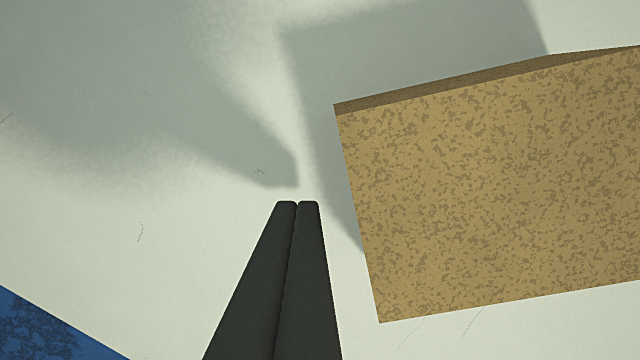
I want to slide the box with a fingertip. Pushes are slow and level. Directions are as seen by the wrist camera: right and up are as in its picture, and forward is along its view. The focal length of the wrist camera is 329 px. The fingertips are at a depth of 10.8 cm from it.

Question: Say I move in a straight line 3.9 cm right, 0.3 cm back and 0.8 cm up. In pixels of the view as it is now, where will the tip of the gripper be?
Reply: [419, 188]

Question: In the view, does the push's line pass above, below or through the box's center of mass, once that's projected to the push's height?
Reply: Through it

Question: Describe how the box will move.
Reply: It slides along with almost no turn.
